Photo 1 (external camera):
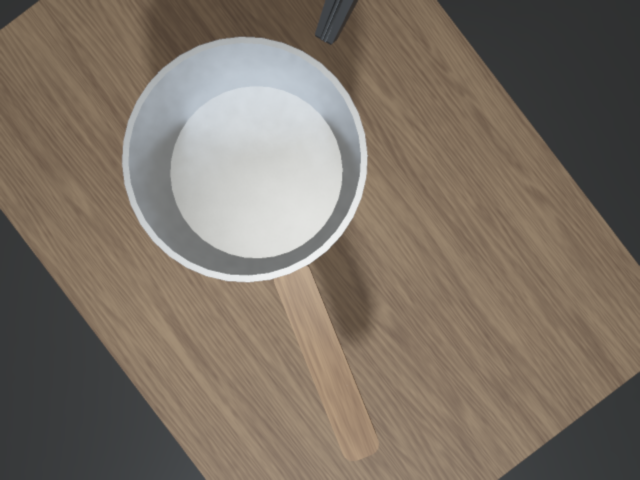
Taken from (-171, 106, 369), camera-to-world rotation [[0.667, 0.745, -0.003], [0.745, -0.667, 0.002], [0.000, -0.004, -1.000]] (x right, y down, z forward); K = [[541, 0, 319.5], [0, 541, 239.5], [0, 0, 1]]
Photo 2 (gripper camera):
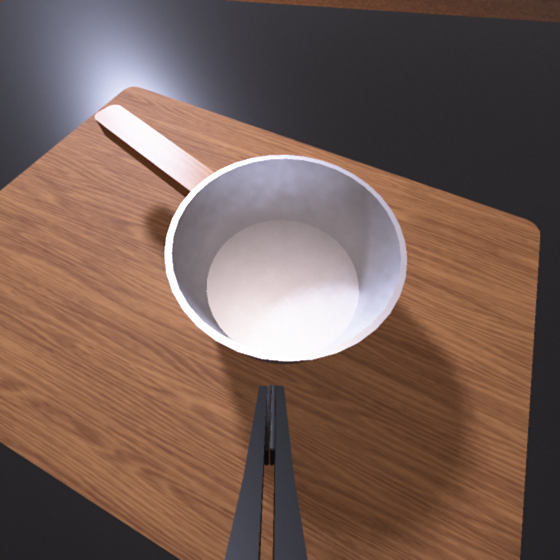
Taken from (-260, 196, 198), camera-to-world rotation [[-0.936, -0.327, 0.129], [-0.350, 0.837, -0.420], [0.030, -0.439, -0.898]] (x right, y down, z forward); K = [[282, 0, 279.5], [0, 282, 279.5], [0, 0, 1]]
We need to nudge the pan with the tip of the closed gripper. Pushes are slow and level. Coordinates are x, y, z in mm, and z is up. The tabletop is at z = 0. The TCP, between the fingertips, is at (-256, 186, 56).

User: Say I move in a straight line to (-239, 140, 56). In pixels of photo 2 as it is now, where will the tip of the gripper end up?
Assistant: (273, 295)

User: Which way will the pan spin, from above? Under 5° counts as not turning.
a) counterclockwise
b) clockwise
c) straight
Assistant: c

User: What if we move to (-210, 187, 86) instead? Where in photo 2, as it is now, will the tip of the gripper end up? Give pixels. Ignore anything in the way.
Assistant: (161, 344)

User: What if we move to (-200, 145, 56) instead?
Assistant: (205, 279)

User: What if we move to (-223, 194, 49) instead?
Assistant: (203, 384)
